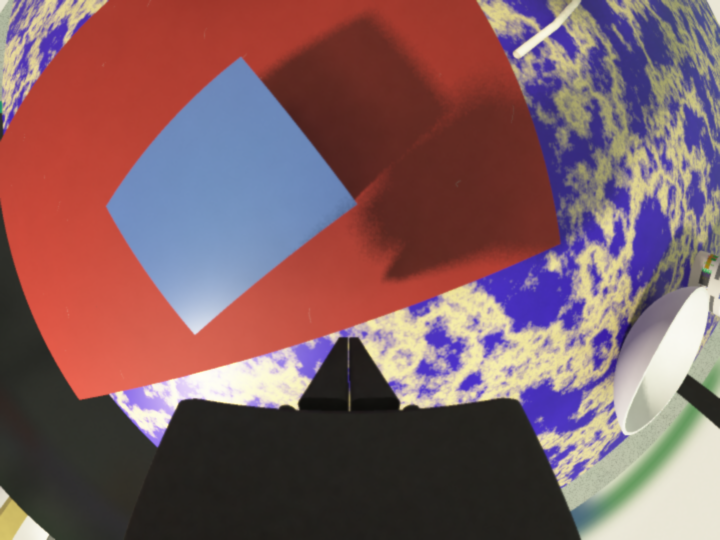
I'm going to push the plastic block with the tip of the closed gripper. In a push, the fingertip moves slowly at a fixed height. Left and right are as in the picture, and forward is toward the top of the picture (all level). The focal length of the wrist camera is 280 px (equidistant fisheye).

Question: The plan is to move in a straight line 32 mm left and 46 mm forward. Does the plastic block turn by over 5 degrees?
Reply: No

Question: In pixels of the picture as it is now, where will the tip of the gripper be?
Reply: (266, 234)

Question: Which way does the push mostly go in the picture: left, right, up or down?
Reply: up

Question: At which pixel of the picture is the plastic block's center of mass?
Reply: (235, 198)

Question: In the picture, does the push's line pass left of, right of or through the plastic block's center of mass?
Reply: Through it

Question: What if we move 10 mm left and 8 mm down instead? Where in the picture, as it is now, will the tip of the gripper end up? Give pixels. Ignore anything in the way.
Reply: (327, 331)

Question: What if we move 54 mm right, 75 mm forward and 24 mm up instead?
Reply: (512, 159)

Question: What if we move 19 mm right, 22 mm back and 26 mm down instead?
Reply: (383, 350)
